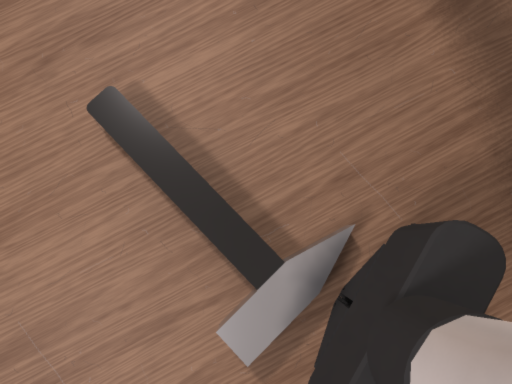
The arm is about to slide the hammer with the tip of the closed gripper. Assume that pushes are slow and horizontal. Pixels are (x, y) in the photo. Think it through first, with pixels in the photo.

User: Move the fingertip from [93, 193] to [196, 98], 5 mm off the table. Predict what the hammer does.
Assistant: Center of mass: [271, 283]
Looking along the push, its line passes 137 mm left of the center of mass.
Pushing on the left turns it clockwise.
Answer: It slides, and turns clockwise by about 30° (seen from above).
